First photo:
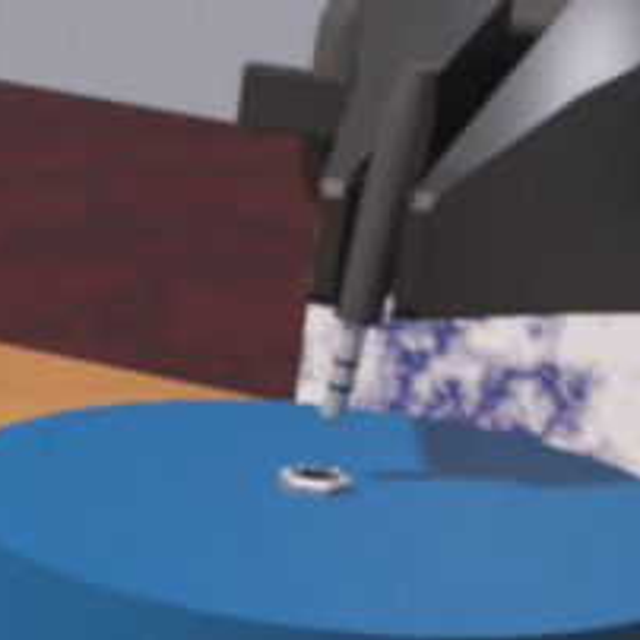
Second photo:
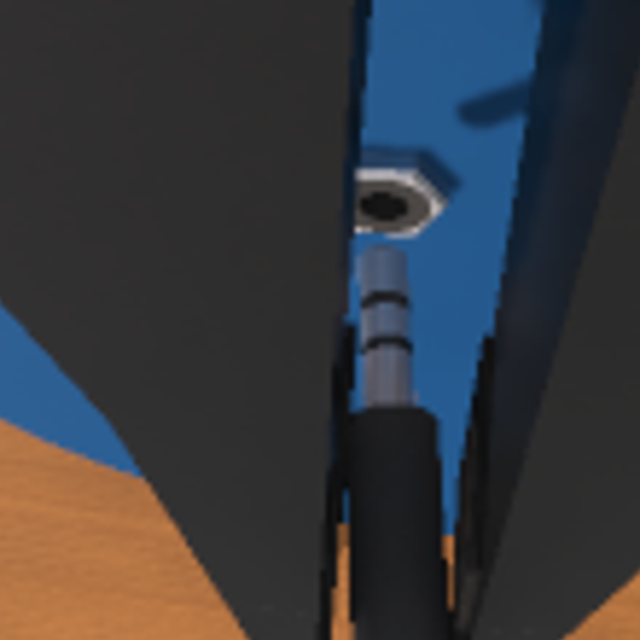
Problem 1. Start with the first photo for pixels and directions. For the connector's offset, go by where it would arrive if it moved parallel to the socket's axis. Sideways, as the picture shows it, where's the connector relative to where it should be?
Too far right
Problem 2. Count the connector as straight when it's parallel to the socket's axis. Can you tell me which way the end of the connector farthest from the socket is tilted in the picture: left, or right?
Right
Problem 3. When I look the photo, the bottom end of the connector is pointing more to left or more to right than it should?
left
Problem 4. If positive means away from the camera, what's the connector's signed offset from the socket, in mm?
+4 mm
